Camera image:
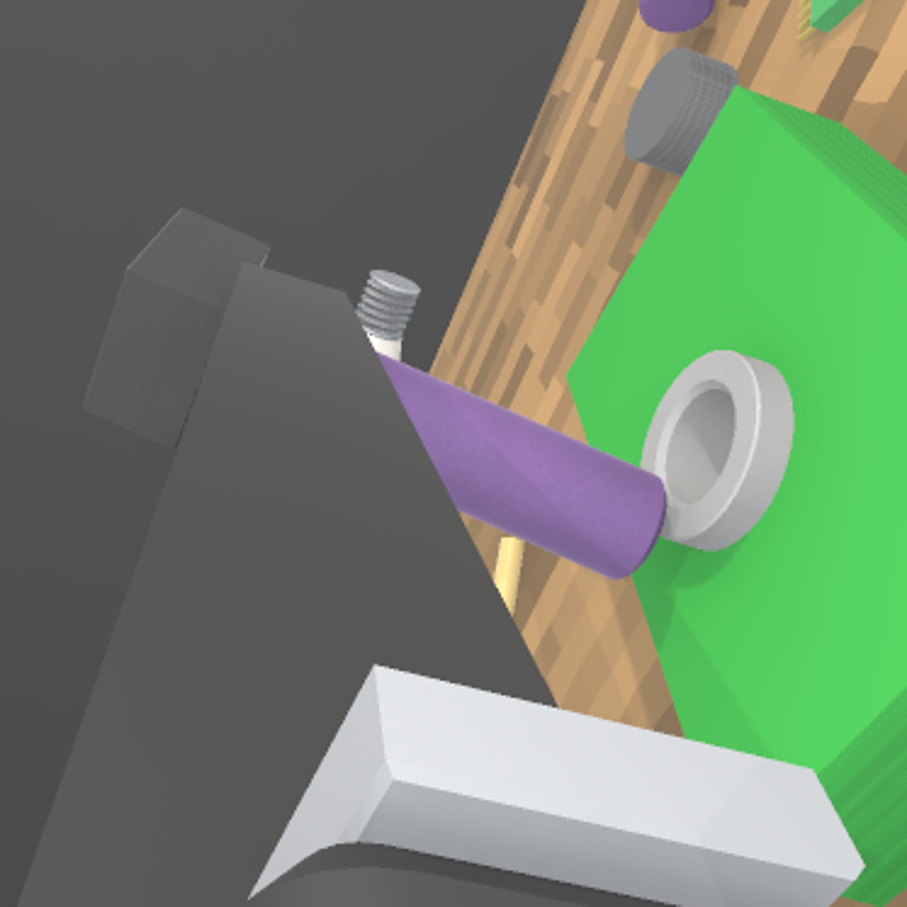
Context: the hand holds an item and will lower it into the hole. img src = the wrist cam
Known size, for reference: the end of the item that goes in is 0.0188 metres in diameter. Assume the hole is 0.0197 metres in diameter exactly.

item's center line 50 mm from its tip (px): [364, 407]
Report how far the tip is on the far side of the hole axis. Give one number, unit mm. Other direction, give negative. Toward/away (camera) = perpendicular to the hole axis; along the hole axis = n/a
1.4
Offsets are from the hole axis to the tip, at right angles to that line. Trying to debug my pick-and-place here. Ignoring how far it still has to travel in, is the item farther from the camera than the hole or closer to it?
Farther
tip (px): [640, 529]
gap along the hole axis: 3.5 mm
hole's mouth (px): [693, 443]
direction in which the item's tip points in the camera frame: [0.91, 0.41, -0.03]
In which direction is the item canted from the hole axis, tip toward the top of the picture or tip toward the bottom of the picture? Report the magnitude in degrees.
down, 6°
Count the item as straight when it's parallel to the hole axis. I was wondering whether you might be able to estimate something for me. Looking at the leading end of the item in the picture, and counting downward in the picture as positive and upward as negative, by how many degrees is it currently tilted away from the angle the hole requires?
+6°
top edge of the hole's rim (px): [711, 386]
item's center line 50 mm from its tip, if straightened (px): [357, 441]
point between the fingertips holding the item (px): [267, 342]
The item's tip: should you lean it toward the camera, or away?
away
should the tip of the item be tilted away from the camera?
yes
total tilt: 10°
